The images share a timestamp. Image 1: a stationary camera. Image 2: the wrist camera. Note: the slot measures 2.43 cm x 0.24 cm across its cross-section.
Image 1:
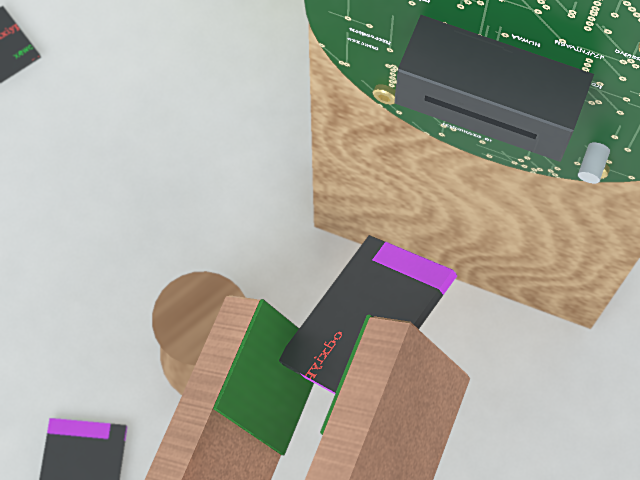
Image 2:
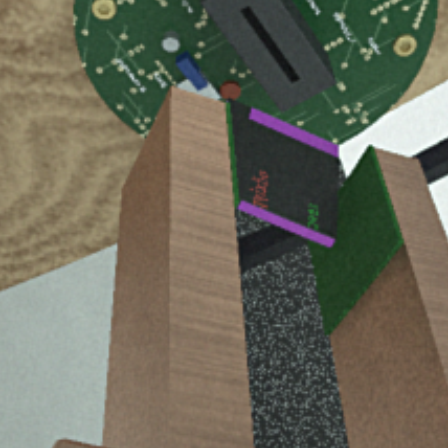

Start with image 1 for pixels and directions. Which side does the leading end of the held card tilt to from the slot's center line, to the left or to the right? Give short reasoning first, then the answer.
Leading end at (412, 254)
30 mm back along its center line: (323, 375)
If it were straight, that would be at (357, 392)
The difference has a component of 38.1 px to the left
At about 5.21 px/mm, that's 38.1 / 5.21 = 7.3 mm
Its rear end leans asin(7.3 / 30) = 14° that way, so its leading end points to the right
=> Right
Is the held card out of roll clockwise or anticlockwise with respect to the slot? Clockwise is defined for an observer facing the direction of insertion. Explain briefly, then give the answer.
Across its leading end, its midline runs from (371, 237) to (455, 272)
Matched to the slot, that would run from (362, 220) to (462, 288)
So it's rolled about 35° anticlockwise
=> Anticlockwise
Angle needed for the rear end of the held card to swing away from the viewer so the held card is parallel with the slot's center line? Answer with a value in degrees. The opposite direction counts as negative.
-4
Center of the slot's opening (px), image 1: (480, 117)
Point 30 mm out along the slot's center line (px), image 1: (430, 244)
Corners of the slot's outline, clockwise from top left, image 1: (425, 95), (537, 134), (535, 139), (424, 100)
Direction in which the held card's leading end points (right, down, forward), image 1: [0.59, -0.78, 0.22]
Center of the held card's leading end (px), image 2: (282, 125)
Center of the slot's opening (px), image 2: (271, 46)
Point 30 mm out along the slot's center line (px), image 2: (284, 124)
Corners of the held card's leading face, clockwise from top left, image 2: (228, 96), (339, 145), (334, 153), (224, 105)
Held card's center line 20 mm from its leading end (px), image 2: (273, 178)
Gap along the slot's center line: 33.4 mm
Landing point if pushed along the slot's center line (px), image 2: (267, 37)
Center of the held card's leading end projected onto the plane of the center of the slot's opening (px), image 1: (468, 112)
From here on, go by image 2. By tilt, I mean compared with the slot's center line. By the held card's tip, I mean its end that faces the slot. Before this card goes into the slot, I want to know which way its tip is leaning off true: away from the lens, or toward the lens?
Away from the lens
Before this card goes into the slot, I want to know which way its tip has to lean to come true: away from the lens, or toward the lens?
Toward the lens
